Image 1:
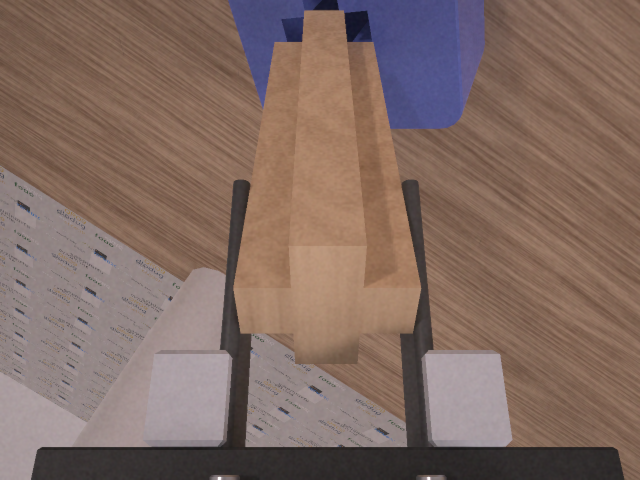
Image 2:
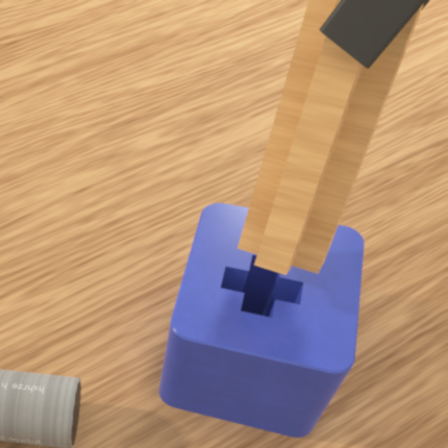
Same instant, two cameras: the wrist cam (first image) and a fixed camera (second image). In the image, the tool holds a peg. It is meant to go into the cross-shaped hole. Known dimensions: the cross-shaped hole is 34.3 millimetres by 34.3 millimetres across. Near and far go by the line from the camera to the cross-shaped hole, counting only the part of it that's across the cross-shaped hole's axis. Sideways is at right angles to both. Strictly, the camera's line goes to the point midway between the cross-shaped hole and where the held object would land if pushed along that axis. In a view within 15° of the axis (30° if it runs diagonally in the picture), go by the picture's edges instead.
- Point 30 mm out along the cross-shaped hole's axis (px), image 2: (279,234)
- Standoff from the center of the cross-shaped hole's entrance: 15.5 mm
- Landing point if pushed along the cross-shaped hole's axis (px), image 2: (271,280)
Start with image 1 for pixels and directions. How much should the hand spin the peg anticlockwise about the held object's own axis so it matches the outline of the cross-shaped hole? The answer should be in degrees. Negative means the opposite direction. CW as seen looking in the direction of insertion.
+13
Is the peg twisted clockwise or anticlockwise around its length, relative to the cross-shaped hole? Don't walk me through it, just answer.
Clockwise
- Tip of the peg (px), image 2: (280,255)
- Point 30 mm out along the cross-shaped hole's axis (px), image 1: (295,69)
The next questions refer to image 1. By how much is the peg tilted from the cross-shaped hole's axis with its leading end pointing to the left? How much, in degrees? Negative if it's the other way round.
+14
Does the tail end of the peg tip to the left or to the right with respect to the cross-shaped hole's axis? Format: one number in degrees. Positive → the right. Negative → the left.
+14
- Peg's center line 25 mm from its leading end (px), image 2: (299,198)
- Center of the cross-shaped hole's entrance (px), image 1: (326,33)
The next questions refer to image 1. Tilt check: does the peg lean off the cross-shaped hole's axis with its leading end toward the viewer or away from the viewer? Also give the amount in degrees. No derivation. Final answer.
Away, 15 deg
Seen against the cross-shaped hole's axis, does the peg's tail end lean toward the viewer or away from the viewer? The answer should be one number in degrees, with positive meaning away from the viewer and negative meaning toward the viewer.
-15
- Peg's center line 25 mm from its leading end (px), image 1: (324,92)
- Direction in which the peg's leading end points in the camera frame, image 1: [0.00, -0.66, 0.75]
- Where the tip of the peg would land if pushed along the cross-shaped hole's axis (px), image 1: (338,41)
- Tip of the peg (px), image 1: (323,60)
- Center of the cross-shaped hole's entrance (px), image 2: (262,285)
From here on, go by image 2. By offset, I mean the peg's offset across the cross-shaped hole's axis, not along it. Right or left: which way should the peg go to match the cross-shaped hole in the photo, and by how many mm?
Left, 3.1 mm
